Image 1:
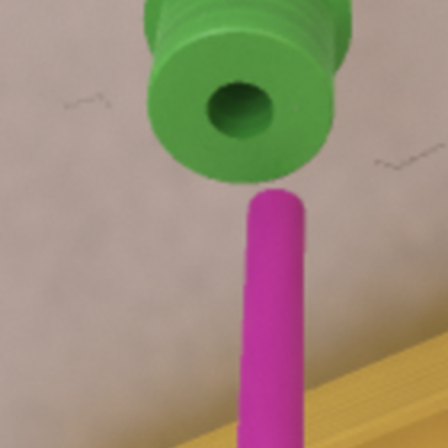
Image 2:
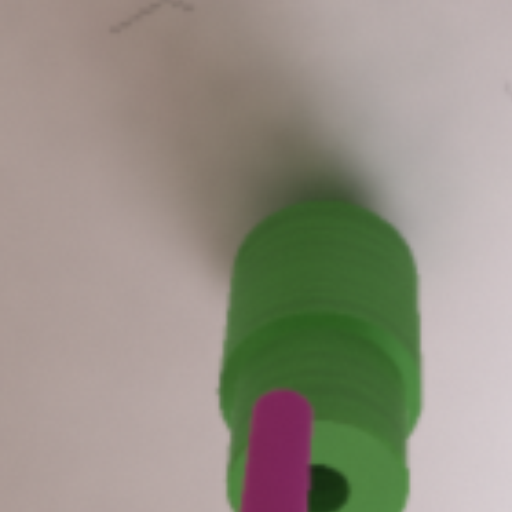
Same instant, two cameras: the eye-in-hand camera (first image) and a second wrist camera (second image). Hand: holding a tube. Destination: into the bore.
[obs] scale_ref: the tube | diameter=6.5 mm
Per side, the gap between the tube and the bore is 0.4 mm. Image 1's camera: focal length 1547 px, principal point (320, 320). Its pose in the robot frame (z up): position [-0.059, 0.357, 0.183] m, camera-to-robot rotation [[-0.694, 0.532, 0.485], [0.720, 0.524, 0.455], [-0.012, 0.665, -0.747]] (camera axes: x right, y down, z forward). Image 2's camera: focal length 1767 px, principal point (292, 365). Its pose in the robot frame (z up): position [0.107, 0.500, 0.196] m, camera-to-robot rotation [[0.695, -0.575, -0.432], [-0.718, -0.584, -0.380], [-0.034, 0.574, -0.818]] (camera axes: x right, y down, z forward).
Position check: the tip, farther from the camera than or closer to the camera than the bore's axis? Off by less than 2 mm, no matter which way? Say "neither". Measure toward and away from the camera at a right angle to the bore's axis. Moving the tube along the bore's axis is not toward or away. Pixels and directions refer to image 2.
Closer
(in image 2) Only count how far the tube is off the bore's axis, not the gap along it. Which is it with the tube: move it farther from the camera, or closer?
Move it farther from the camera, 11.7 mm.
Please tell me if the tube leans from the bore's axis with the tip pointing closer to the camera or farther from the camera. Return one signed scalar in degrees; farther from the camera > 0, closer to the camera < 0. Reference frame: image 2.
4
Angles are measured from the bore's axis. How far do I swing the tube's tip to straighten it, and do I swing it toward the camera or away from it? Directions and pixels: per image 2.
4°, toward the camera
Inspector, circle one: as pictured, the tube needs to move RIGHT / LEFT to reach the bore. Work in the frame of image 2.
Right
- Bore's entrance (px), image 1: (240, 110)
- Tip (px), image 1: (276, 210)
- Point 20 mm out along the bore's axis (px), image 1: (230, 225)
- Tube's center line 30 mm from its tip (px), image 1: (271, 413)
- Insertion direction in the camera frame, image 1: [0.01, -0.67, 0.75]
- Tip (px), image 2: (282, 415)
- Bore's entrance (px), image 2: (317, 490)
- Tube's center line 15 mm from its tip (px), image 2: (274, 496)
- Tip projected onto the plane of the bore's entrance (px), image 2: (283, 403)
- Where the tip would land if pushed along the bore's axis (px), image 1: (276, 198)
